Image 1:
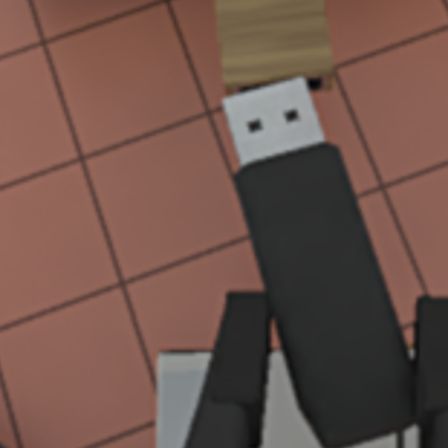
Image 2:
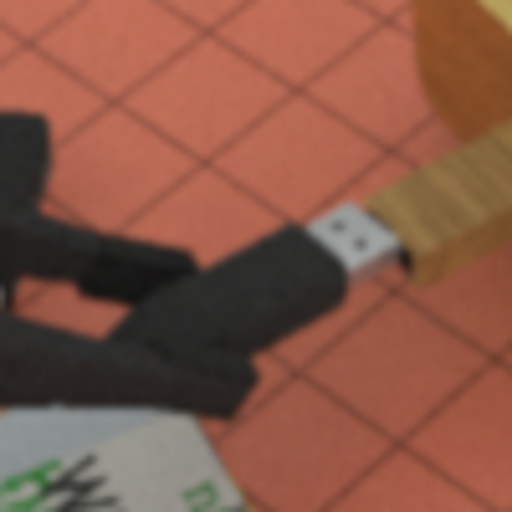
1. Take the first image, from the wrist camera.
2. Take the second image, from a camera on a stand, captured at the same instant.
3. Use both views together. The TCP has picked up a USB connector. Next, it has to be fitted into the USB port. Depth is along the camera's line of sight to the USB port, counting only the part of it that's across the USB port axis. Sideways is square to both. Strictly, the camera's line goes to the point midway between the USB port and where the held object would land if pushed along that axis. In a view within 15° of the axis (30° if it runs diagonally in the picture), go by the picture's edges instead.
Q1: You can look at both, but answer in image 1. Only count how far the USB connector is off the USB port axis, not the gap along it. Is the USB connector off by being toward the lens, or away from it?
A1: Toward the lens, 2 mm.
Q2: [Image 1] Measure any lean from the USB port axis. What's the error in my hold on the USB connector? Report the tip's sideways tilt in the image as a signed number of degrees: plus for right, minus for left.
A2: -9°
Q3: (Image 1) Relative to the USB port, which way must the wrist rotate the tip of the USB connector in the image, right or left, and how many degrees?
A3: Right, 9 degrees
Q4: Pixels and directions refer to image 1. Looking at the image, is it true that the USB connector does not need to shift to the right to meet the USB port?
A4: No
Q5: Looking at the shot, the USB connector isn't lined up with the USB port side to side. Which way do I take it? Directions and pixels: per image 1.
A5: Right
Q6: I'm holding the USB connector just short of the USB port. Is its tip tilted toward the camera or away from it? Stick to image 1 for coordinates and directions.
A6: Away from the camera.
